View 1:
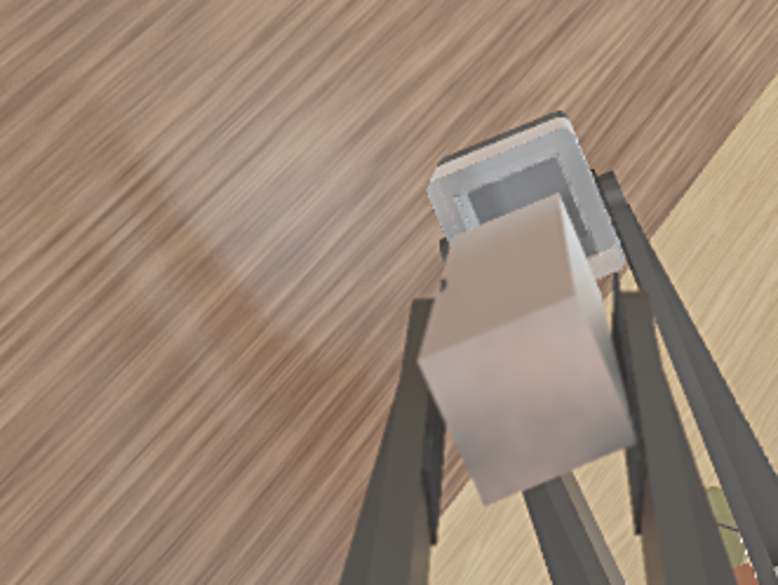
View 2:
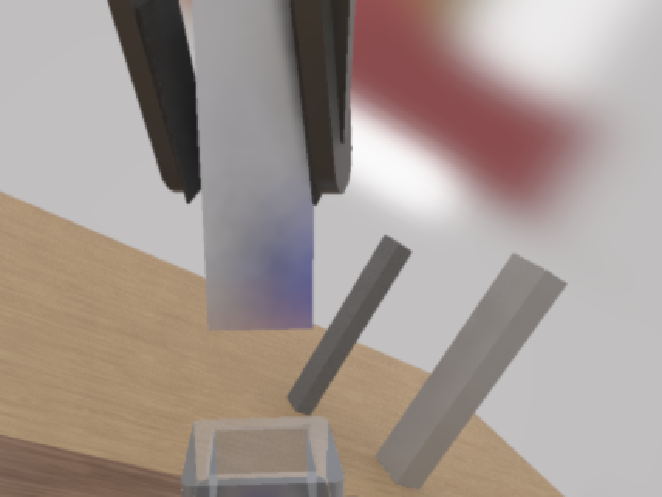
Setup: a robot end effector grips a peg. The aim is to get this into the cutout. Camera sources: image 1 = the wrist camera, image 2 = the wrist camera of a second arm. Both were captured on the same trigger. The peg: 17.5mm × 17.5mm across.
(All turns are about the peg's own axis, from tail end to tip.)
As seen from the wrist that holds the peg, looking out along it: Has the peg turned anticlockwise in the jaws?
Yes

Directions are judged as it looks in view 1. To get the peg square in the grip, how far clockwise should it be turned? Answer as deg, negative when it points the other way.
21
